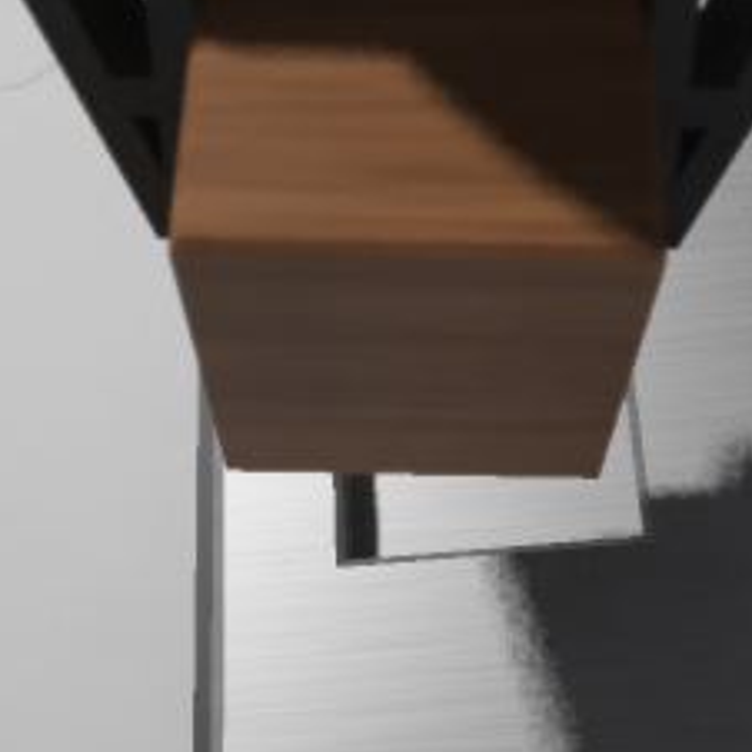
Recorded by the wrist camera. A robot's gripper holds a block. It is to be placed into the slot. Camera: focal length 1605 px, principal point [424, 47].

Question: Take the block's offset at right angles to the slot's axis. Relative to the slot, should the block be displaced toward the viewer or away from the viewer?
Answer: Away from the viewer
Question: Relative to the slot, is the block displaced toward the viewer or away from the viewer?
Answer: Toward the viewer
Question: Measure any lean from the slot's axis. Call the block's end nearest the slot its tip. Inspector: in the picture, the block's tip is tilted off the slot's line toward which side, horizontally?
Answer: Left
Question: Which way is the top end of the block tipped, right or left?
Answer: It's tipped right.
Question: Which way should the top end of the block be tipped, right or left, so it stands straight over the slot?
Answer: It should be tipped left.
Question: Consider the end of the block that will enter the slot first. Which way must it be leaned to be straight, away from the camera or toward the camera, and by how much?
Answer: Away from the camera, 2°
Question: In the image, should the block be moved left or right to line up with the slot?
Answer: Right
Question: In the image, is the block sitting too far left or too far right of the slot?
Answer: Left
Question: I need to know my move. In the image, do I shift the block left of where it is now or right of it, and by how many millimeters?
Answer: Right of it, 3.6 mm
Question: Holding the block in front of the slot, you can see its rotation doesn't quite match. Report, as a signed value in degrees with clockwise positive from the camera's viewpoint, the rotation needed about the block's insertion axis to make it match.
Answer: -4 degrees
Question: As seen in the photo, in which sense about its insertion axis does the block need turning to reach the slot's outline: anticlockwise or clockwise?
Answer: anticlockwise
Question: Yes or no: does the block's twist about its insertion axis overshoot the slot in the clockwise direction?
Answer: Yes
